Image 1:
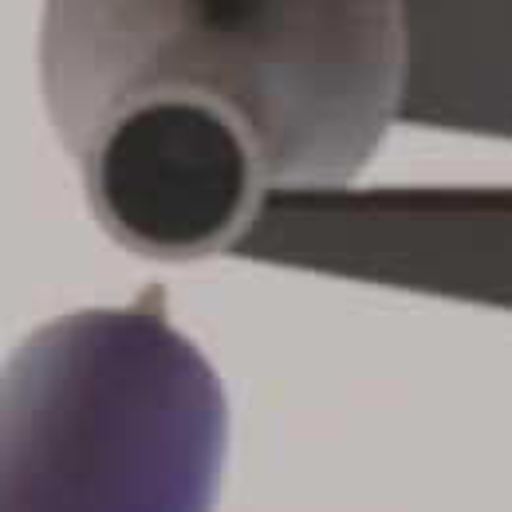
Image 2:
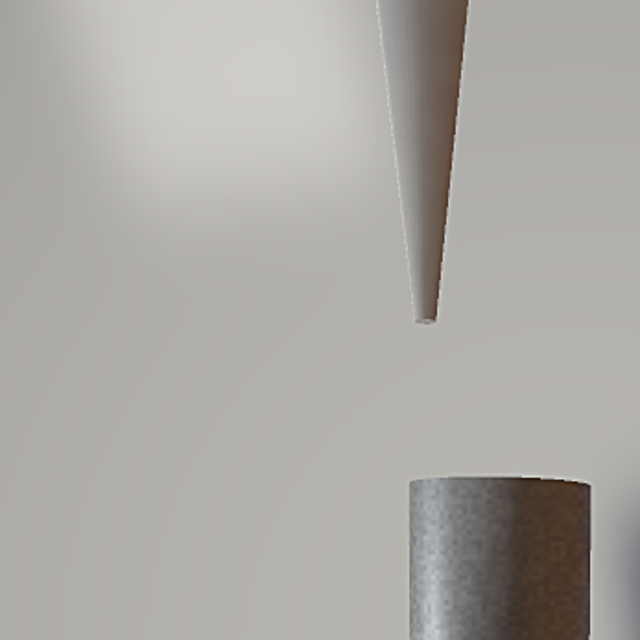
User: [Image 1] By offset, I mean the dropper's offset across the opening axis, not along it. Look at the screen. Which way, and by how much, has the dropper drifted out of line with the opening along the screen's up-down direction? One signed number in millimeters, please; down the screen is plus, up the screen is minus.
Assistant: +5 mm
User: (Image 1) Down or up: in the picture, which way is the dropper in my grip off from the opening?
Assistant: down
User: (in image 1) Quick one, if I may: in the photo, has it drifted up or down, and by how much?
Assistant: Down, 5 mm
